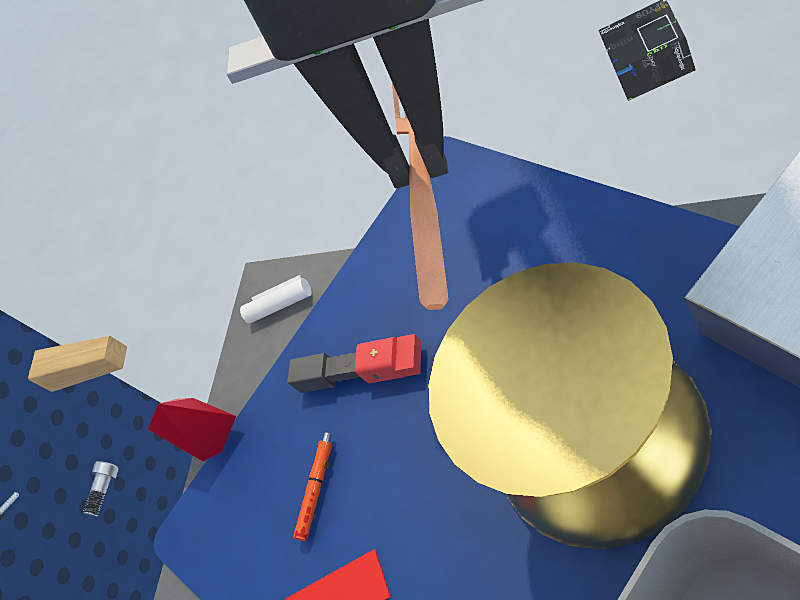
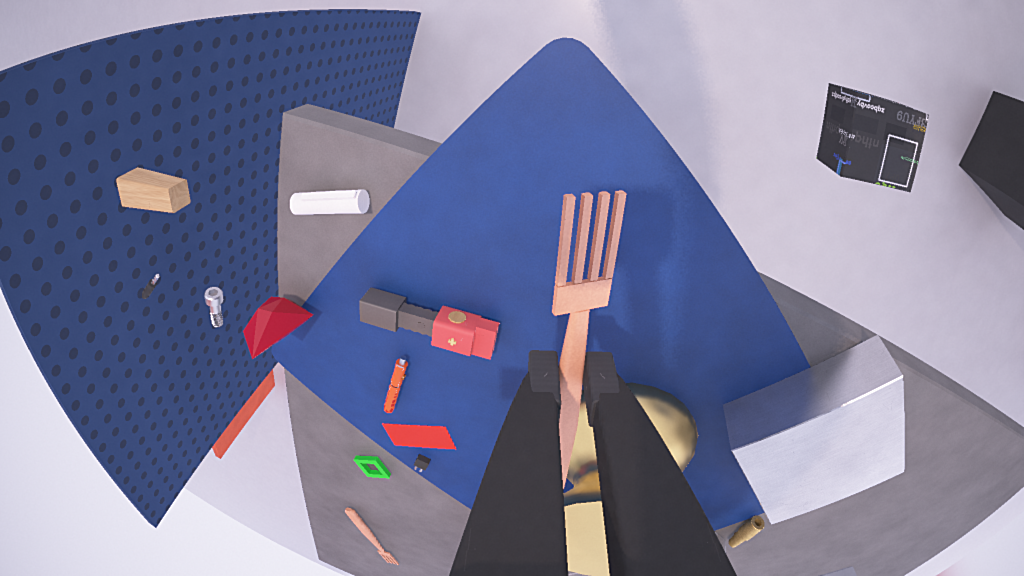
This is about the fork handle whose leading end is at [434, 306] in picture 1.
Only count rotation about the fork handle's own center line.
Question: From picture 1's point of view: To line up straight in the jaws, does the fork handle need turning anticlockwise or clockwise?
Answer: anticlockwise
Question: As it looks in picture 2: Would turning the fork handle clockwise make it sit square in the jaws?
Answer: yes
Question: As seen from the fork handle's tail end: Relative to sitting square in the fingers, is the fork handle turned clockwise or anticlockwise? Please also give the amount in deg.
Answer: anticlockwise, 21.9°
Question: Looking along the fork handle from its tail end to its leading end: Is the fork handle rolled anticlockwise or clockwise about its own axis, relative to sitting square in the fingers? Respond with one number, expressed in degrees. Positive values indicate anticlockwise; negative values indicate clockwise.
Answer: 21.9
